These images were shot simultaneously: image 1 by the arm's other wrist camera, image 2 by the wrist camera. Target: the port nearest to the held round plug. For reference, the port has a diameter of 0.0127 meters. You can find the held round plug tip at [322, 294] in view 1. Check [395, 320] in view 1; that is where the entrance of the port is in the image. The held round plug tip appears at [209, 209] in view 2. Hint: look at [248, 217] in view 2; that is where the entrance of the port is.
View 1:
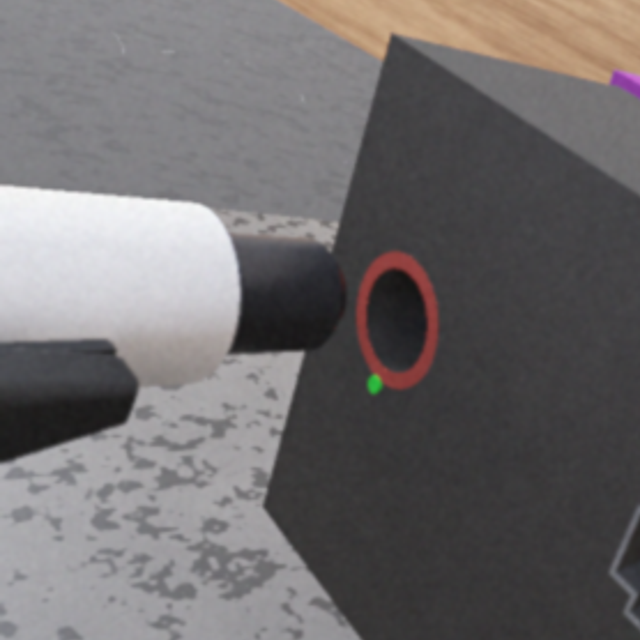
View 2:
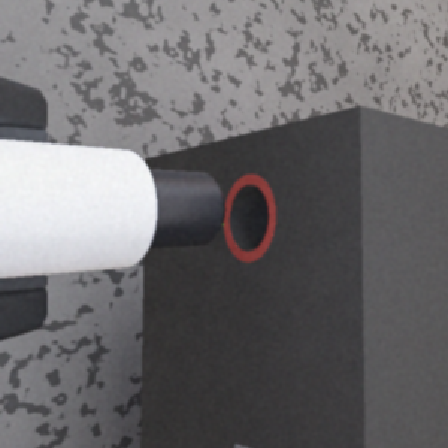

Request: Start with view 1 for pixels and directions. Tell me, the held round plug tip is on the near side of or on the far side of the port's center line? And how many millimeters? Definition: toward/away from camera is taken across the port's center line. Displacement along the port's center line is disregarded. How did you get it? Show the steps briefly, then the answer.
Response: View 1: leading end at [322, 294], port at [395, 320]
View 2: leading end at [209, 209], port at [248, 217]
Let g be the gap along the axis, d the offset away from view 1's camera, and s the offset downward in view 1
s ≈ -3.3 mm
In view 1 it looks 7.4 mm out along the axis: 0.84 g + 0.55 d + 0.01 s = 7.4
In view 2 it looks -1.3 mm across the axis (down is positive): -0.81 d + 0.59 s = -1.3
Solving: g = 9.4 mm, d = -0.8 mm
Answer: Near side, 0.8 mm
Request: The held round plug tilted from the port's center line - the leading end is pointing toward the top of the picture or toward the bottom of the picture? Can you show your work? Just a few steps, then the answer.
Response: Leading end at [322, 294]
20 mm back along its center line: [118, 293]
If it were straight, that would be at [110, 301]
The difference has a component of 7.2 px toward the top of the picture
At about 11.02 px/mm, that's 7.2 / 11.02 = 0.7 mm
Its tail end leans asin(0.7 / 20) = 2° that way, so its leading end points toward the bottom of the picture
Answer: Down
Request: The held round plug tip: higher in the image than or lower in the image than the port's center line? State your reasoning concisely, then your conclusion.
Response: Leading end at [322, 294], port at [395, 320]
Gap along the axis ≈ 9.4 mm
Pushed straight in, it lands at [398, 292]
Its miss has a component of 28.1 px toward the top of the picture
Scale that way ≈ 8.4 px/mm
Offset = 28.1 / 8.4 = 3.3 mm
Answer: Higher
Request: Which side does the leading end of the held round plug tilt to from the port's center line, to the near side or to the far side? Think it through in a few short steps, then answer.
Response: If it were straight, the held round plug would be seen about 61° from end-on
It's seen about 56° from end-on
Its tail end leans 61 - 56 = 5° to the near side, so its leading end points to the far side
Answer: Far side
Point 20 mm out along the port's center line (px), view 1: [217, 331]
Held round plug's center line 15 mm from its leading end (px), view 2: [115, 209]
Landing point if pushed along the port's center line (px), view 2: [259, 211]
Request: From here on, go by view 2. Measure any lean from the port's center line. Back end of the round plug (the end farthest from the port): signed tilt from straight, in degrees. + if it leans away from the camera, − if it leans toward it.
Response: -4°
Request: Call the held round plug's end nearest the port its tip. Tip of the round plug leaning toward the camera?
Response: No
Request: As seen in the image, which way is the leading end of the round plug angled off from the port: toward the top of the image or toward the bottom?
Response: top
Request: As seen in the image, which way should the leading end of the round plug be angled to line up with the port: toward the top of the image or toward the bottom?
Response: bottom
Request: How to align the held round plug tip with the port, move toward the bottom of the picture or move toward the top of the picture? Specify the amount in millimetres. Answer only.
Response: Down, 1.3 mm
